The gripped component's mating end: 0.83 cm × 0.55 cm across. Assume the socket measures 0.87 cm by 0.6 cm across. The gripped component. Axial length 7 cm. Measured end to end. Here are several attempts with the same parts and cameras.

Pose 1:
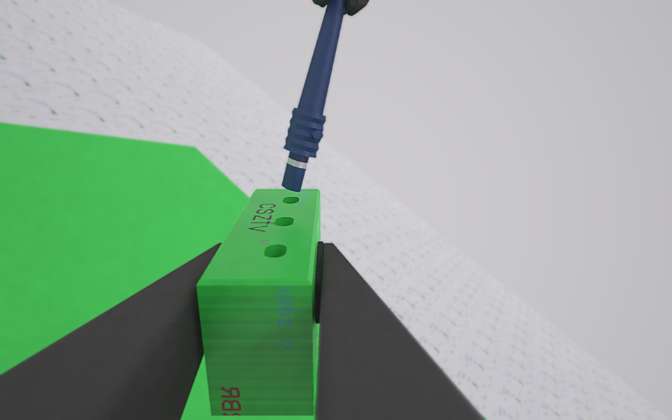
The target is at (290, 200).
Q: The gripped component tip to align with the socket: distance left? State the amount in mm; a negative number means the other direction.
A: 0.1
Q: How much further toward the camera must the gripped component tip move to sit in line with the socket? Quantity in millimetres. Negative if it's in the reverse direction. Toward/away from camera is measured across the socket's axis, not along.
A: -11.9
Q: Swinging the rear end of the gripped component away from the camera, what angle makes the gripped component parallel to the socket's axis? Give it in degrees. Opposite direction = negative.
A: -5.3
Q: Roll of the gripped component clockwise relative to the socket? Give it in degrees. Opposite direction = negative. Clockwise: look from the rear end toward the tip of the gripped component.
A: -30.3
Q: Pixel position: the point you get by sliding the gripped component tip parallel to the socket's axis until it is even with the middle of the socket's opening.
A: (291, 210)
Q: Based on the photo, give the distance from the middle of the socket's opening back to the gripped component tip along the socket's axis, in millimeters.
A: 7.8 mm

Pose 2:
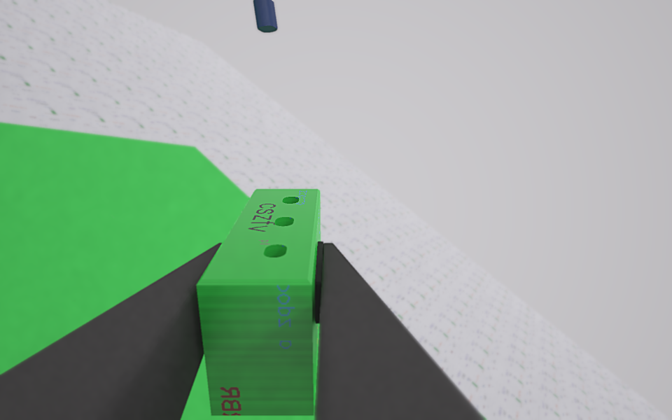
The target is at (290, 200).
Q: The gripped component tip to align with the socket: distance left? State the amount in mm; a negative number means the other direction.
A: -5.6
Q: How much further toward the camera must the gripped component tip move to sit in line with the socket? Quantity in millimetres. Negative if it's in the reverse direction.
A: -5.5
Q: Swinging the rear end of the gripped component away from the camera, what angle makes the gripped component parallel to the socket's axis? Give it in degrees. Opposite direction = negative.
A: -12.2
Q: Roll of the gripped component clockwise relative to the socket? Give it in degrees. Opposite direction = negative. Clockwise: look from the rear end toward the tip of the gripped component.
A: 13.7
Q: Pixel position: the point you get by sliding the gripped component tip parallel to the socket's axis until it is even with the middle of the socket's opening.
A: (275, 205)
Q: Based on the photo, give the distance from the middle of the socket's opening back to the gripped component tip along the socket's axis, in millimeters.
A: 58.0 mm

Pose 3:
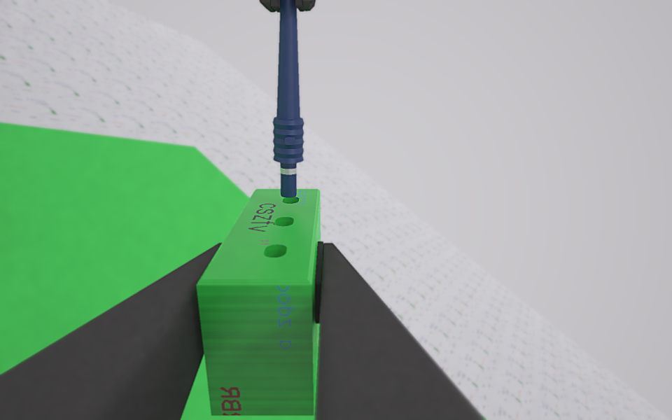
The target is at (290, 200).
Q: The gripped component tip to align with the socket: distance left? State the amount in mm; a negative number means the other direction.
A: -0.8
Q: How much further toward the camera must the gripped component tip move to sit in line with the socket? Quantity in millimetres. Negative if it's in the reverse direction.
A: -7.9
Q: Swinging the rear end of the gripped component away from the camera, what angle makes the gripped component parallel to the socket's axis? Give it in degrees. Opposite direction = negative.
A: -1.0
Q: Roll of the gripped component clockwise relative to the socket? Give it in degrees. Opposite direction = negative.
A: -8.5
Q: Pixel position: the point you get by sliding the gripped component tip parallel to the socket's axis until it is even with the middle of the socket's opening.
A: (288, 206)
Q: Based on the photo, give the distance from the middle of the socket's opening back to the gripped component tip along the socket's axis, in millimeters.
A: 4.5 mm

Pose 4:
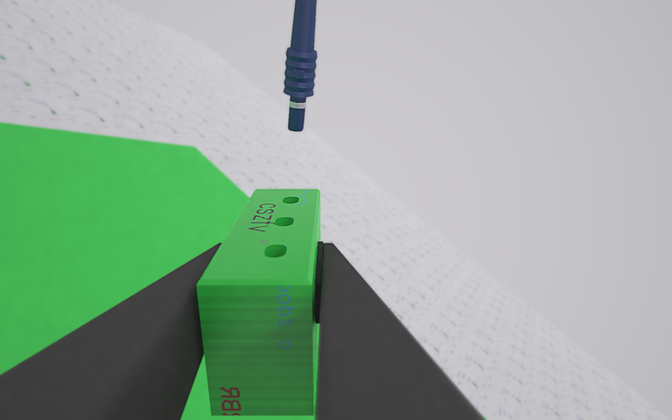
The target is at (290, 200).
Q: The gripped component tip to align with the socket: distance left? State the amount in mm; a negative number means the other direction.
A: 2.5
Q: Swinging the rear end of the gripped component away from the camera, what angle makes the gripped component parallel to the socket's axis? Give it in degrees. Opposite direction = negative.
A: 8.2
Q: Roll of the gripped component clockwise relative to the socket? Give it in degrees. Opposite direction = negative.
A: -0.2
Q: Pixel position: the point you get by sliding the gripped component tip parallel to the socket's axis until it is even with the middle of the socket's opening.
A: (297, 200)
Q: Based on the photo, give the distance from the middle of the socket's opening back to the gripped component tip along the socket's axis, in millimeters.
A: 26.2 mm

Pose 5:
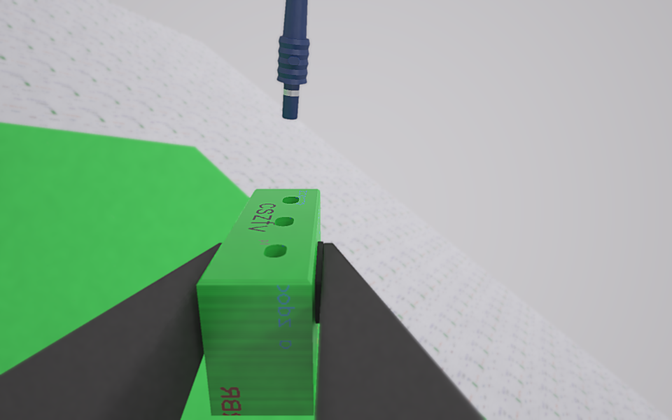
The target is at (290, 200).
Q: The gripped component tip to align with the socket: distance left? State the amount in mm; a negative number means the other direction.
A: 0.5
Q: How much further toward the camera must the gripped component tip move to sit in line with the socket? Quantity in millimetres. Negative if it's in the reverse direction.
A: 2.5
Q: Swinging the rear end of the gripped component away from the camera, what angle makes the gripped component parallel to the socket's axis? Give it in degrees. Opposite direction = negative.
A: 6.9
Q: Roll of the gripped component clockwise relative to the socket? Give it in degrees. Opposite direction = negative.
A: -5.9
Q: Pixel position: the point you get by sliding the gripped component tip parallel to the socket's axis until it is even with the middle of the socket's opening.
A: (292, 198)
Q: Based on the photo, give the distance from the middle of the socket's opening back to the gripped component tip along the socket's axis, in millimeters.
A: 29.9 mm
